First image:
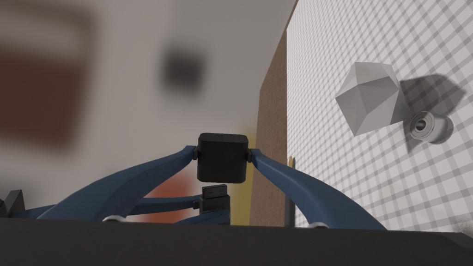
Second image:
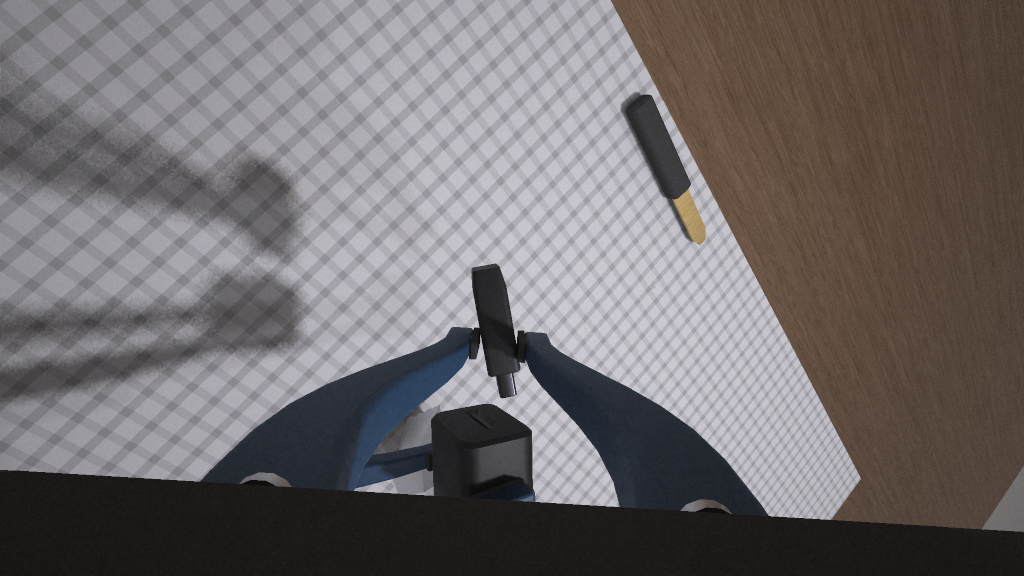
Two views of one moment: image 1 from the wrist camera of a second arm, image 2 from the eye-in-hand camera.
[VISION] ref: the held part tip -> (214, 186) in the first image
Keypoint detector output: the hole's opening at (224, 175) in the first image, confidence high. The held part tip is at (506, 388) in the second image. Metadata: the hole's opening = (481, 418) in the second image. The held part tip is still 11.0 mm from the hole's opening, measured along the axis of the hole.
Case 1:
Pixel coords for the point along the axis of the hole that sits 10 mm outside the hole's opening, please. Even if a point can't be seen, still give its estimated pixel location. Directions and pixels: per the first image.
(223, 188)

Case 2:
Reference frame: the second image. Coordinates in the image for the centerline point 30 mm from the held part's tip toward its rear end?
(490, 297)

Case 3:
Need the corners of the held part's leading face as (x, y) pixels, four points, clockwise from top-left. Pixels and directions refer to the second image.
(496, 381), (511, 378), (517, 395), (500, 399)

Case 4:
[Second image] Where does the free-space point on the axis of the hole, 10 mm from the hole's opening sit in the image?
(481, 389)

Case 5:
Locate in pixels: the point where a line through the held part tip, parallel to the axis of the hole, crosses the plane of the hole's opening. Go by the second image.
(506, 421)

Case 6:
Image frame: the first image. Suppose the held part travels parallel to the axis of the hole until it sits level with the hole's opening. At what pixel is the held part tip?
(215, 172)

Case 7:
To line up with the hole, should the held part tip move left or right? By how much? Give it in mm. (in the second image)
Left, 8.2 mm

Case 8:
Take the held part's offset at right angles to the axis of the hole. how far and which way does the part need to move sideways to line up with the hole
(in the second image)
8.2 mm left

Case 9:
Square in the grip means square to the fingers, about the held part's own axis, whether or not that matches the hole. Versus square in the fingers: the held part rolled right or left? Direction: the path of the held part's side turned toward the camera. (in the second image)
Right

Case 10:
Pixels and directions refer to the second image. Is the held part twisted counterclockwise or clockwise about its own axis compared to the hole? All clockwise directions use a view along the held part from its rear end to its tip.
Clockwise

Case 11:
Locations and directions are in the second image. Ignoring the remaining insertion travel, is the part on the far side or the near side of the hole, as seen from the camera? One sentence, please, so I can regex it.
It is on the near side.

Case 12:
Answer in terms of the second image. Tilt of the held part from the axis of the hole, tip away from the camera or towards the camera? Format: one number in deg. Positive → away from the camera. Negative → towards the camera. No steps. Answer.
0

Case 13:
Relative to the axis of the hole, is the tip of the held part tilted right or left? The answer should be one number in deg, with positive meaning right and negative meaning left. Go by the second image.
9

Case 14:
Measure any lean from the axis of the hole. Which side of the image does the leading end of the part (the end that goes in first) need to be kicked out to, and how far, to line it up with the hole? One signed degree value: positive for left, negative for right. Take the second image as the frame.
9°
